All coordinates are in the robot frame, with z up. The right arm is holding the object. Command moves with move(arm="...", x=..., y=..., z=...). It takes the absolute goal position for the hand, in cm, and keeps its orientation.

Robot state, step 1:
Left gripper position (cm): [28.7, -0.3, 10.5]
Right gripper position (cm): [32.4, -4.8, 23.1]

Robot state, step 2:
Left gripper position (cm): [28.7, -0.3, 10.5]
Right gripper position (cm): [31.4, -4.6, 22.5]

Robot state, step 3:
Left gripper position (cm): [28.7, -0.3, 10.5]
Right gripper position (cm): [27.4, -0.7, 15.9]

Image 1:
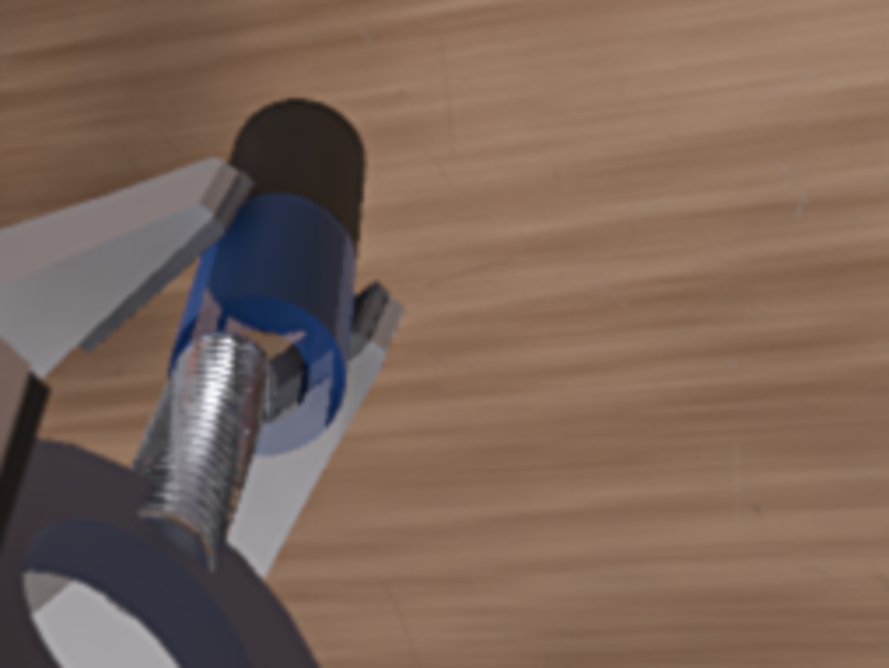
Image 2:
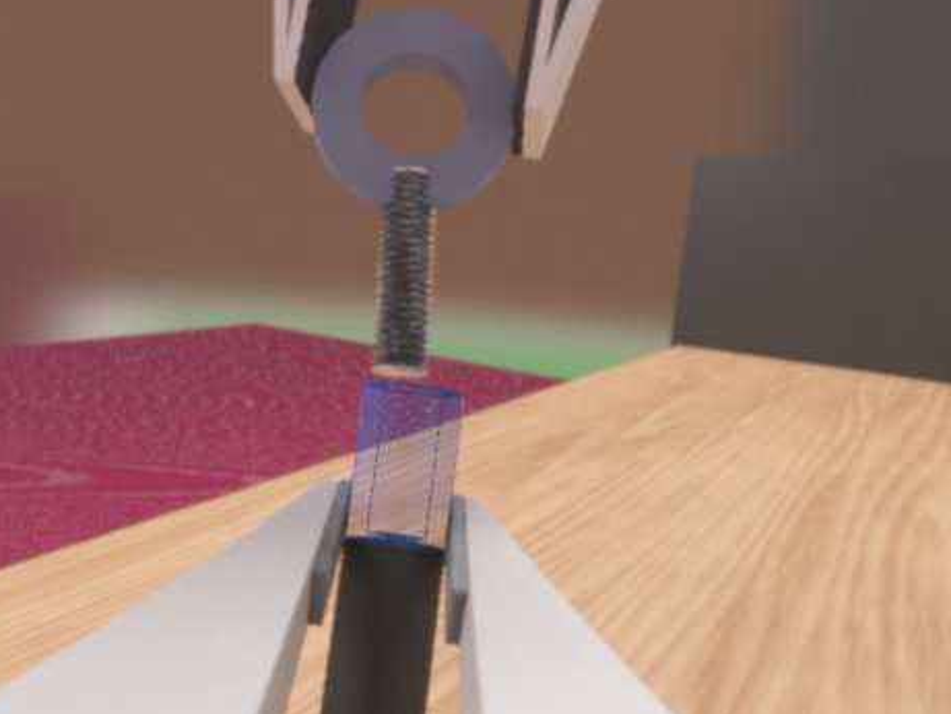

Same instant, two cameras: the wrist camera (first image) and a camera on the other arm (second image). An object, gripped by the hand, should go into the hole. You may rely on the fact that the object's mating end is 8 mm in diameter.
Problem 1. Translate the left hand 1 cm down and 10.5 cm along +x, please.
move(arm="left", x=39.2, y=-0.3, z=9.5)
